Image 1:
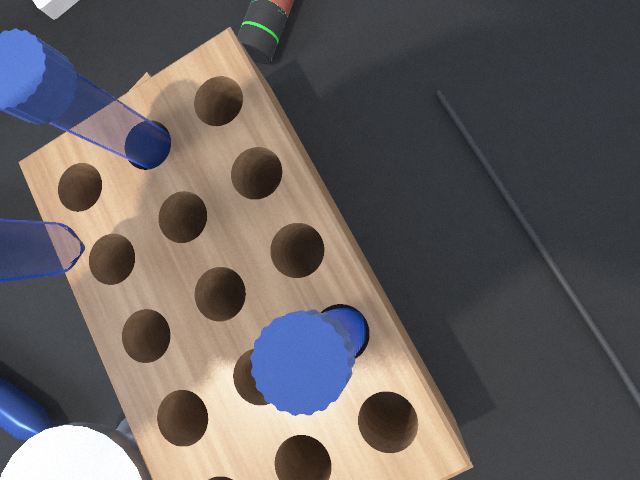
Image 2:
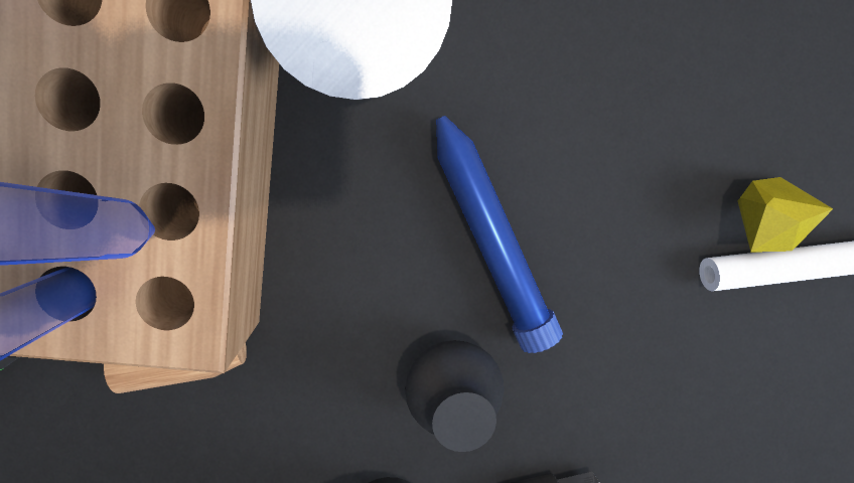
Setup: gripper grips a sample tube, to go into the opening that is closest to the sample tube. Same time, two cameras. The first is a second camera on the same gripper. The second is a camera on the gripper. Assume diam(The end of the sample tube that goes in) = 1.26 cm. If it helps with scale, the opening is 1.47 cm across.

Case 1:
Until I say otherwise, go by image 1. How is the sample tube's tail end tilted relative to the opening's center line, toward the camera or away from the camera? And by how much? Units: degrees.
toward, 11°
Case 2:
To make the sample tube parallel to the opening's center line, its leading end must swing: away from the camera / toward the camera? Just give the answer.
toward
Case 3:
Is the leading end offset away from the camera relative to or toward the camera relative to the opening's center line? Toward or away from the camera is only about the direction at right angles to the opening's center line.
away
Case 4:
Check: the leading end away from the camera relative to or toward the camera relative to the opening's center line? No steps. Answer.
away
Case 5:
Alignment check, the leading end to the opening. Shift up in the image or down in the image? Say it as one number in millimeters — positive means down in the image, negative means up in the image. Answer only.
2
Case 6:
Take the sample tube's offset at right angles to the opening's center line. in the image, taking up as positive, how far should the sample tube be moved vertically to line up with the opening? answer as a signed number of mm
-2 mm
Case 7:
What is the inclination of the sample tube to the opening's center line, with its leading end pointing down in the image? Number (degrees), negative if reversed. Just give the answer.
-5
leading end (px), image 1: (79, 247)
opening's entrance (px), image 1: (111, 259)
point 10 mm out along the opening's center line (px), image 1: (88, 256)
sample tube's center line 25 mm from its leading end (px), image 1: (15, 249)
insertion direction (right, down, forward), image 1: [0.18, 0.10, 0.98]
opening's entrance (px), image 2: (169, 211)
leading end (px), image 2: (148, 229)
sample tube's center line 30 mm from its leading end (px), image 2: (54, 226)
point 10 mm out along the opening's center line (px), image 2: (152, 217)
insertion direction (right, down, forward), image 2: [-0.09, -0.19, 0.98]
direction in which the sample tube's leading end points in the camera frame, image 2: [0.00, 0.00, 1.00]
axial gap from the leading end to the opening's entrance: 12 mm
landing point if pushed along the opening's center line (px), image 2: (169, 222)
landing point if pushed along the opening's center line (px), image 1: (108, 251)
